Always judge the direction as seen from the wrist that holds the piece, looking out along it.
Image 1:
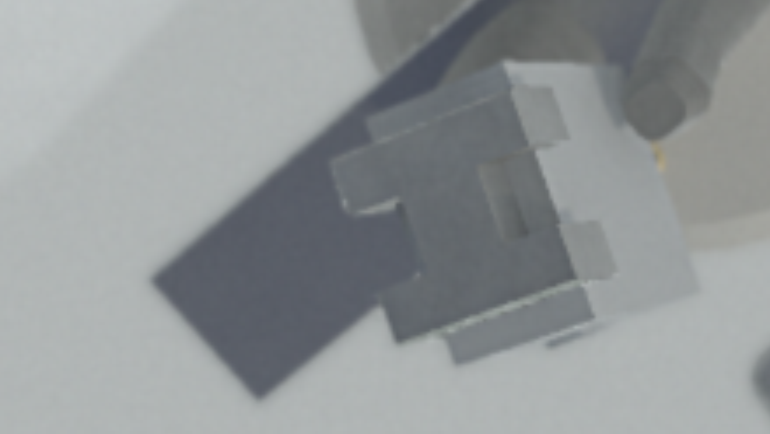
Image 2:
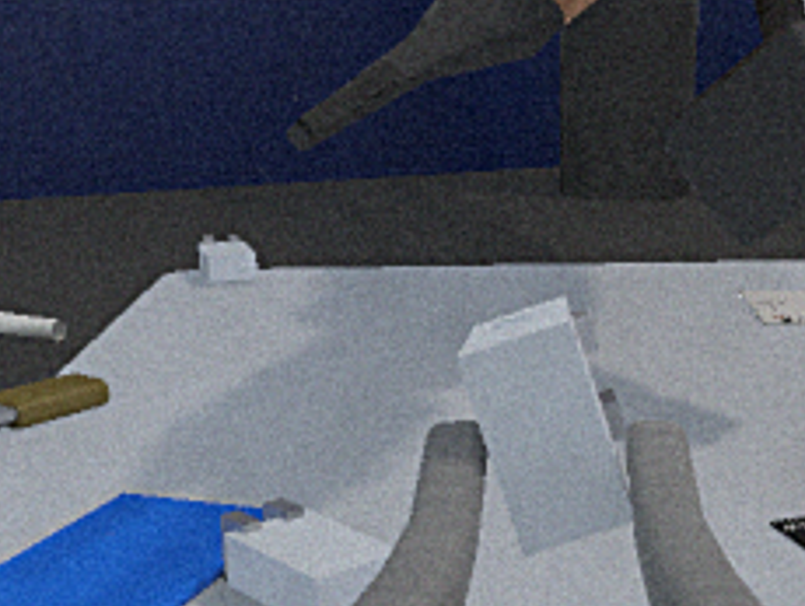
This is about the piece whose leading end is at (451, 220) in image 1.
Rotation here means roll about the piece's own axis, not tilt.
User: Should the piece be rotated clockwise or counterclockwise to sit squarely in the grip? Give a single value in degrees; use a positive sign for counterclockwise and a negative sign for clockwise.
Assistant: -18

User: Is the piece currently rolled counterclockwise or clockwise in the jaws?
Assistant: Counterclockwise
